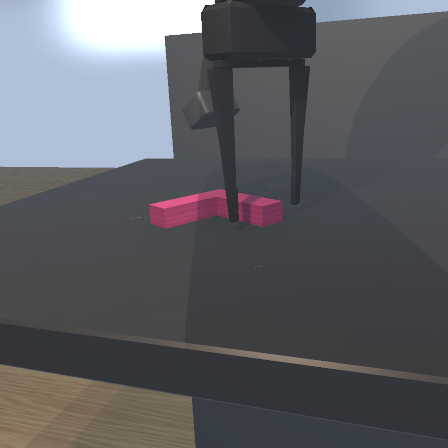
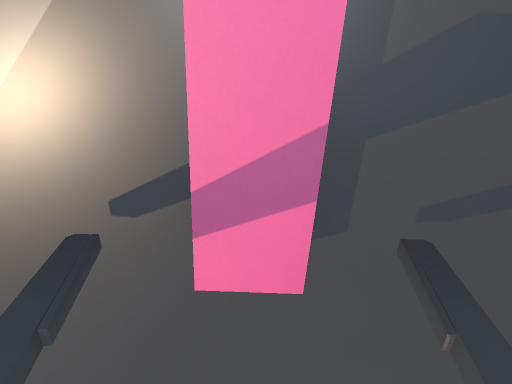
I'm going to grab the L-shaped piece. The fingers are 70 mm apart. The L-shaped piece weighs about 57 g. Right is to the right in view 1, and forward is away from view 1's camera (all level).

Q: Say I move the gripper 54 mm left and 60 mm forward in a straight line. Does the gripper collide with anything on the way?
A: Yes
